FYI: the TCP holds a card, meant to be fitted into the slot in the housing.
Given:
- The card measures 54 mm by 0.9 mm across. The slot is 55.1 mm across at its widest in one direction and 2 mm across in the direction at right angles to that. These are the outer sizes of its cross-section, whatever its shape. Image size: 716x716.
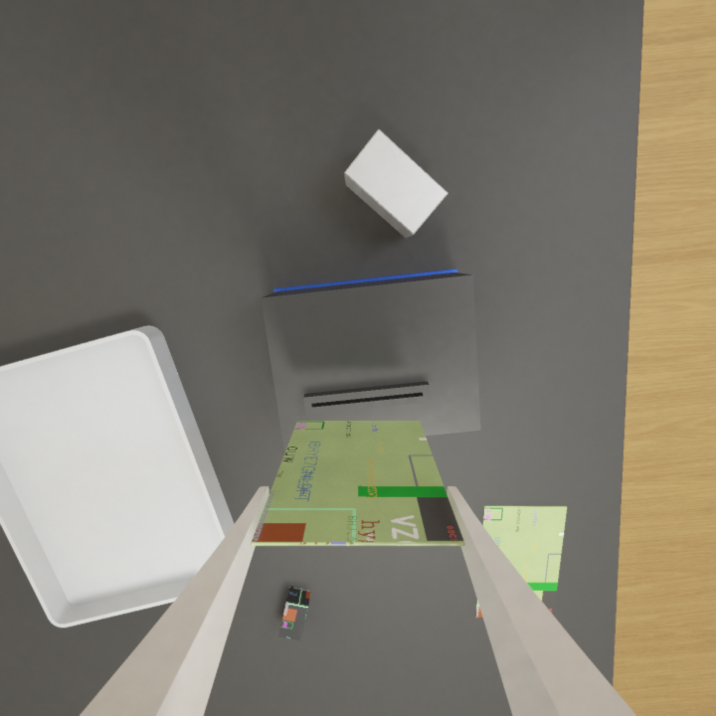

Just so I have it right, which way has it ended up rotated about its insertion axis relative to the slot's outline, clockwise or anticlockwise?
Clockwise

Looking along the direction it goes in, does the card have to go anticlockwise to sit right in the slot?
Yes

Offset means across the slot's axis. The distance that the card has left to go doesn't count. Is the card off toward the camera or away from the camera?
away from the camera

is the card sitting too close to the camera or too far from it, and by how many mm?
too far from the camera, 2.2 mm

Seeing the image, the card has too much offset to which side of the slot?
The left
